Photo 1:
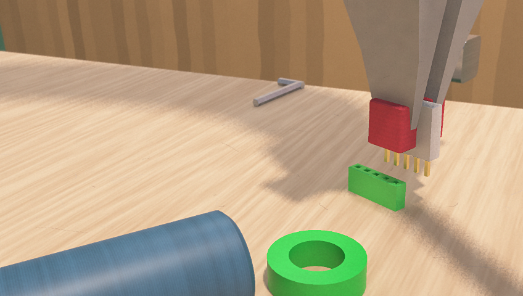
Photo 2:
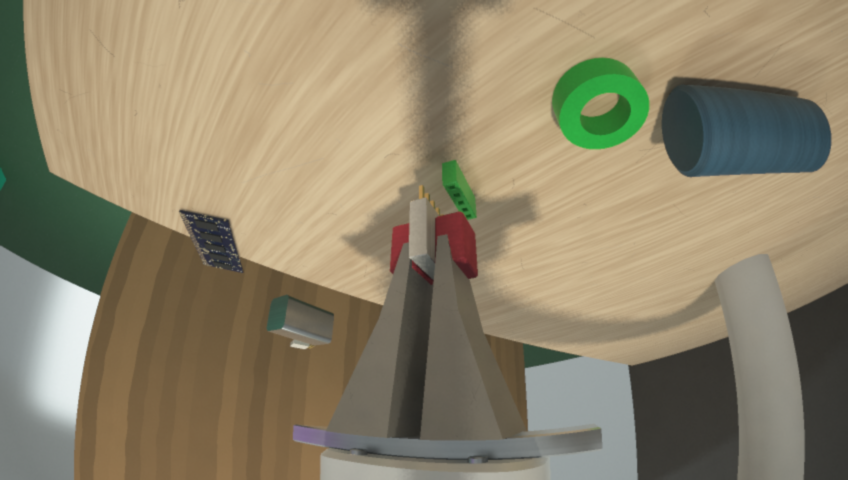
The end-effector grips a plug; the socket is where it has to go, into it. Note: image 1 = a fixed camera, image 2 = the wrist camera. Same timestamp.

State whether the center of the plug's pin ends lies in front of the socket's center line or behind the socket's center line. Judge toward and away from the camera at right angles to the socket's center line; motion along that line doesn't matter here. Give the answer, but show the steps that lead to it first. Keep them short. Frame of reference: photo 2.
Photo 2: leading end at (432, 201), socket at (460, 203)
Photo 1: leading end at (406, 168), socket at (376, 173)
Let g be the gap along the axis, d the offset away from photo 2's camera, and s the offset to the right in photo 2
s ≈ -11.1 mm
In photo 2 it looks -1.1 mm out along the axis: 0.8 g + 0.59 d + 0.03 s = -1.1
In photo 1 it looks 11.8 mm across the axis (right is positive): -0.5 d - 0.87 s = 11.8
Solving: g = 2.2 mm, d = -4.3 mm
Final answer: in front
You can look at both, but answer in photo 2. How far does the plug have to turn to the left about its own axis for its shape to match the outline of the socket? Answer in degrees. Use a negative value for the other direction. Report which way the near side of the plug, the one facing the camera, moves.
0
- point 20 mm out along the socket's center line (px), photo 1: (378, 128)
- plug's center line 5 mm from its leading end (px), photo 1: (406, 157)
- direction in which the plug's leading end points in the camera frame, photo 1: [0.06, 0.93, 0.36]
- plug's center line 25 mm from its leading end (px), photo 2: (433, 260)
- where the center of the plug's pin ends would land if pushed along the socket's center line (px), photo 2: (432, 196)
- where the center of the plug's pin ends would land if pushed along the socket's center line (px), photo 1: (405, 173)
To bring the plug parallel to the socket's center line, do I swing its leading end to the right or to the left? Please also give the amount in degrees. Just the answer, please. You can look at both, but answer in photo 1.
left, 1 degree
